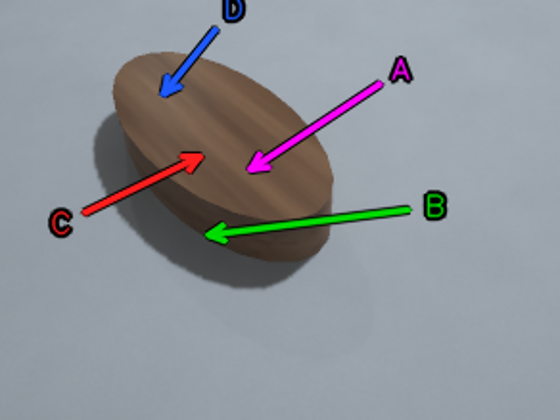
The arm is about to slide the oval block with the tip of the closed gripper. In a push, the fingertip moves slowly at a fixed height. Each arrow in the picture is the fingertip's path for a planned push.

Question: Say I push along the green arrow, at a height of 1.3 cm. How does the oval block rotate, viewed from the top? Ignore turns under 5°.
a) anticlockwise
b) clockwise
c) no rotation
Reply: b
